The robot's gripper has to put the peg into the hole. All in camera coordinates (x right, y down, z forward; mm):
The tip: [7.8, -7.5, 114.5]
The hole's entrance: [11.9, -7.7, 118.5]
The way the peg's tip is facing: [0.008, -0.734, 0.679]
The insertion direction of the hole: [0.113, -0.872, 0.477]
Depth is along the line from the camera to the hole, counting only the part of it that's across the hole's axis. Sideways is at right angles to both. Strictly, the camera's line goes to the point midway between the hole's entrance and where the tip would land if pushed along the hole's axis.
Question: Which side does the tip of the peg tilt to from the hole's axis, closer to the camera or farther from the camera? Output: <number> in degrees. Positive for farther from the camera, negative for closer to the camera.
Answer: 14
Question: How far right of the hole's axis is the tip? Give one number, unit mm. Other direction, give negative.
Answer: -4
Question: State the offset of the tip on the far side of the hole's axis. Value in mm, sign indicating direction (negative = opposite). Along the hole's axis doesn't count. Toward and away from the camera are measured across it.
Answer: -4
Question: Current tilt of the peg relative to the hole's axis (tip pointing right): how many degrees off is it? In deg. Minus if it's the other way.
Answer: -6
